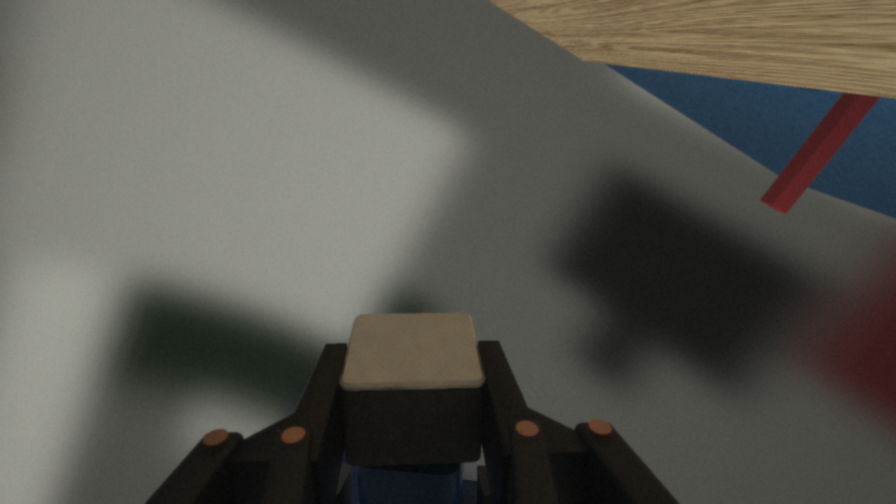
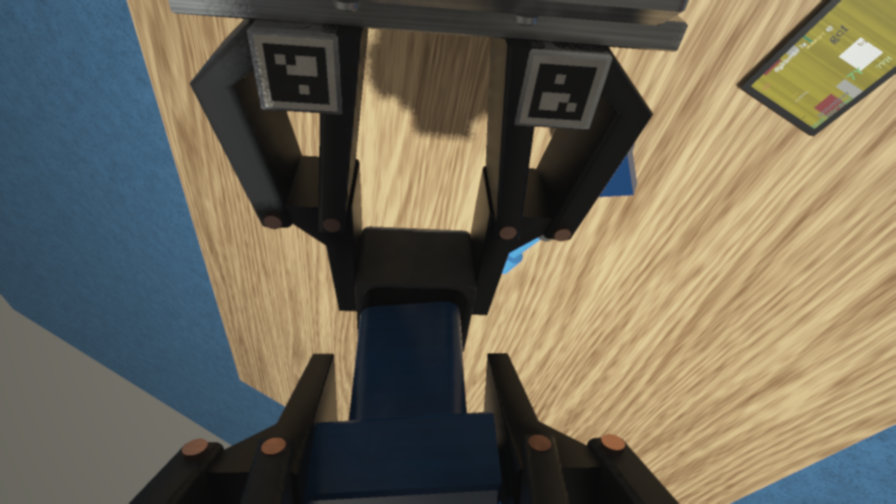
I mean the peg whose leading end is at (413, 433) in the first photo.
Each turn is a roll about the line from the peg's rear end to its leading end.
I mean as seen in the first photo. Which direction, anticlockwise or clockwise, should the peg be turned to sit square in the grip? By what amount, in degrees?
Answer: anticlockwise, 7 deg
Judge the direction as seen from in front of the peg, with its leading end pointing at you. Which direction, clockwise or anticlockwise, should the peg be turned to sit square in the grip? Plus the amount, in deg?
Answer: anticlockwise, 7 deg
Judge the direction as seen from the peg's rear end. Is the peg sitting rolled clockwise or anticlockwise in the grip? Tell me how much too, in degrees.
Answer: anticlockwise, 7 deg
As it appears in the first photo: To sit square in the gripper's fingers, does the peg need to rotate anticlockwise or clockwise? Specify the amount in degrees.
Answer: anticlockwise, 7 deg
